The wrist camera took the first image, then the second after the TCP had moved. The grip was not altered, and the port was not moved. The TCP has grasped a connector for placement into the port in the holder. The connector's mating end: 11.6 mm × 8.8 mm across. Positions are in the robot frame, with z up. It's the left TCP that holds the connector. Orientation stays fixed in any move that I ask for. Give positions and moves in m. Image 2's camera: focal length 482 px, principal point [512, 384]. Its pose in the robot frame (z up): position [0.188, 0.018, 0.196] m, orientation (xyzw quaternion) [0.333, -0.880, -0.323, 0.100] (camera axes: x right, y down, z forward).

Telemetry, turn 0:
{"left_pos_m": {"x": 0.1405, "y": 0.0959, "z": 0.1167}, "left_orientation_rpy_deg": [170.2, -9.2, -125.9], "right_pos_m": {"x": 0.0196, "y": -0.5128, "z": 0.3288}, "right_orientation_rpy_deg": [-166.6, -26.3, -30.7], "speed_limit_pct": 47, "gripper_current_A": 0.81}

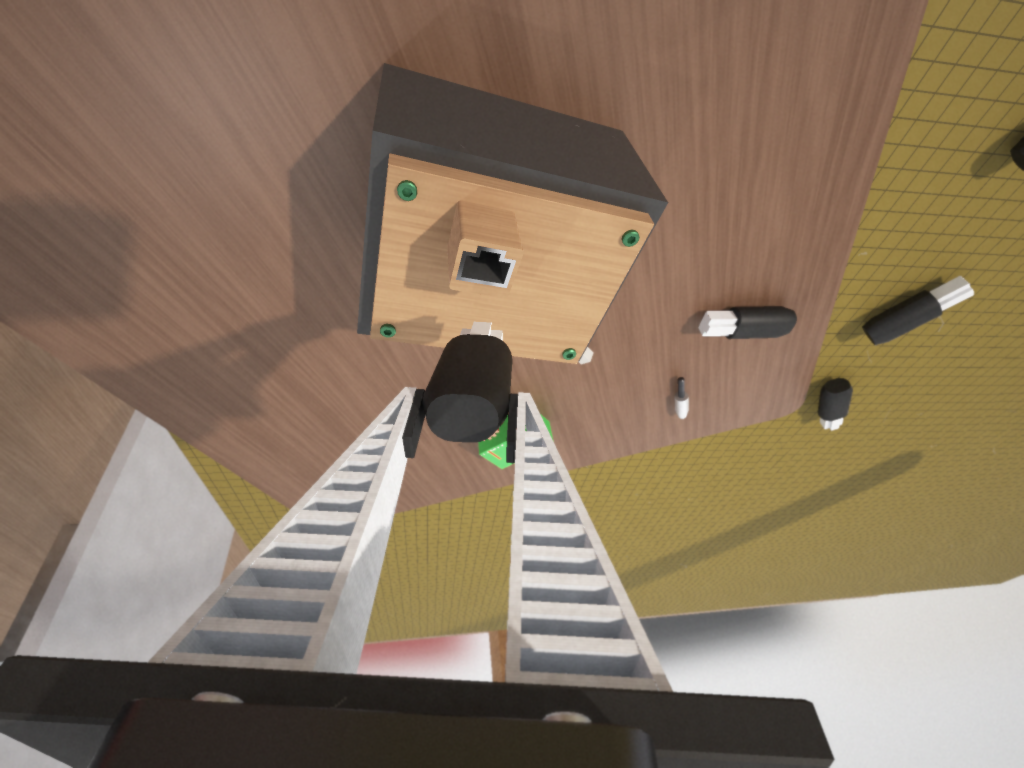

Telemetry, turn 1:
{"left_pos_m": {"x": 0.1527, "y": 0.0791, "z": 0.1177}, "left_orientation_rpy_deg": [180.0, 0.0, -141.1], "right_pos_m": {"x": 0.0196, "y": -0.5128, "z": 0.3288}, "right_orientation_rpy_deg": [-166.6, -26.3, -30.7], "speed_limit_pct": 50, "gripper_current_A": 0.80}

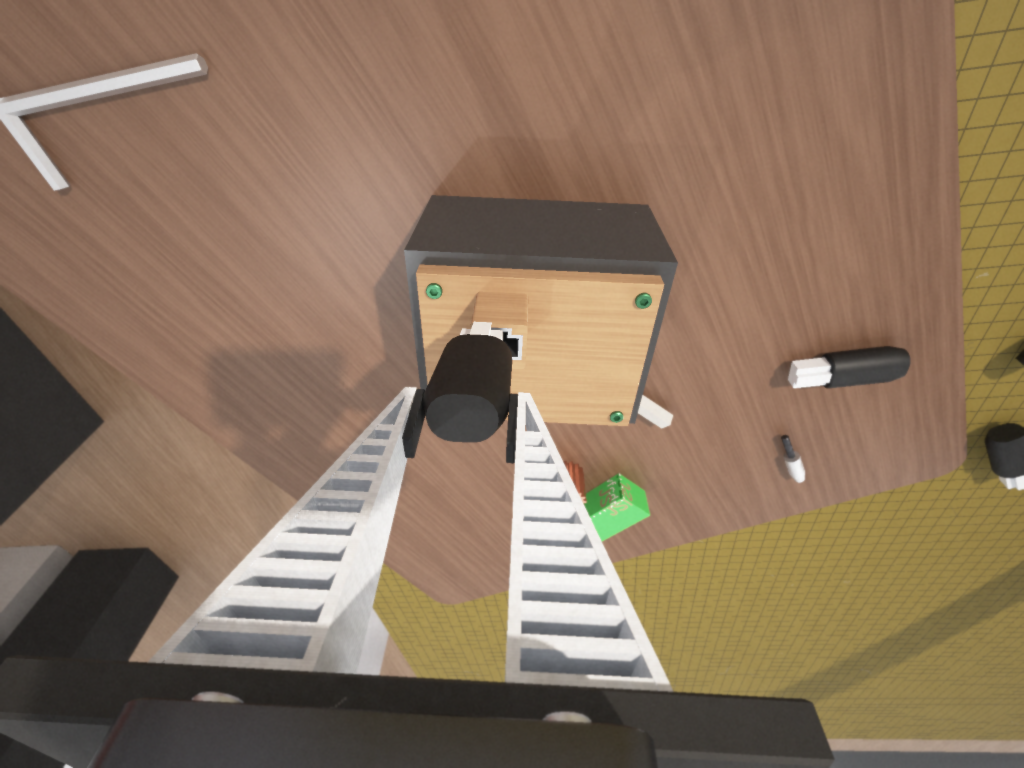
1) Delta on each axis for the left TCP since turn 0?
{"x": 0.0122, "y": -0.0168, "z": 0.0010}

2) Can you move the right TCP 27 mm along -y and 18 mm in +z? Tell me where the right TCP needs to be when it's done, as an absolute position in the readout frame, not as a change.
{"x": 0.0196, "y": -0.5398, "z": 0.3468}
